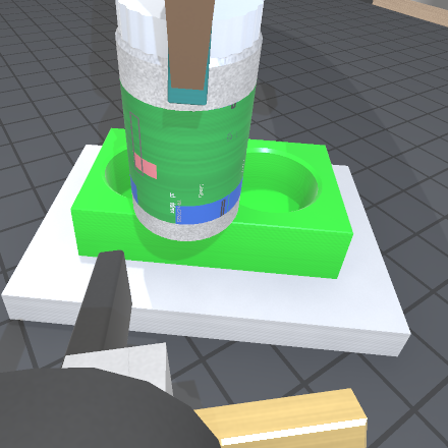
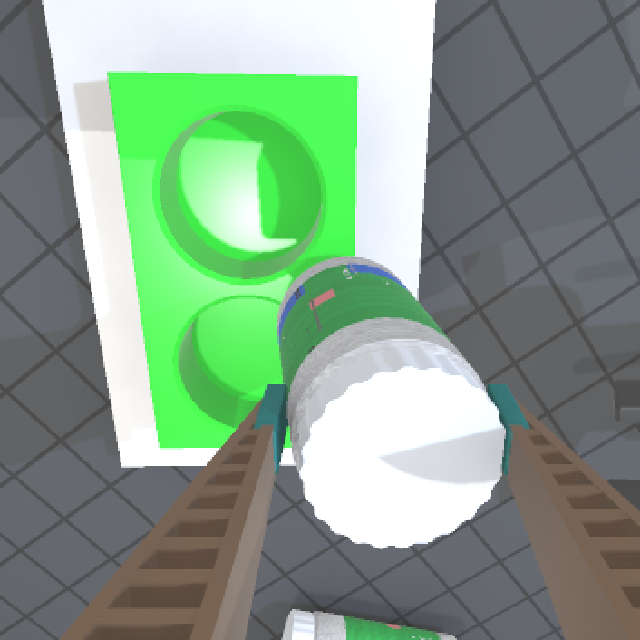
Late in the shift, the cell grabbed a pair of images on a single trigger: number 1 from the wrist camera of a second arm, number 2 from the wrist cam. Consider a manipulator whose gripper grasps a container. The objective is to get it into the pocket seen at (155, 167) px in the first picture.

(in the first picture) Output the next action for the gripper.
Tilt the container's back end 6° to the far side, pivoting on its leading end. Shift the container 17 mm left and 40 mm to the far side. Then push it straight in.
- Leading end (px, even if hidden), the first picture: (186, 202)
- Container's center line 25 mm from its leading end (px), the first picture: (186, 164)
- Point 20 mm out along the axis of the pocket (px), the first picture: (154, 137)
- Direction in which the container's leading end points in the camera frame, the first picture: [-0.03, 0.74, 0.67]
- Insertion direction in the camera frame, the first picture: [-0.05, 0.81, 0.58]
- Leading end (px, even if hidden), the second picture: (345, 323)
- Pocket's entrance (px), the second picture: (250, 369)
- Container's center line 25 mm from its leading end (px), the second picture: (355, 347)
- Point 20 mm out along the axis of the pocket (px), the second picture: (245, 390)
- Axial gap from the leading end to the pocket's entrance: 8 mm
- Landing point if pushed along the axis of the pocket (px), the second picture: (345, 317)
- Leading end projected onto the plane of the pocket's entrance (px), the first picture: (185, 213)
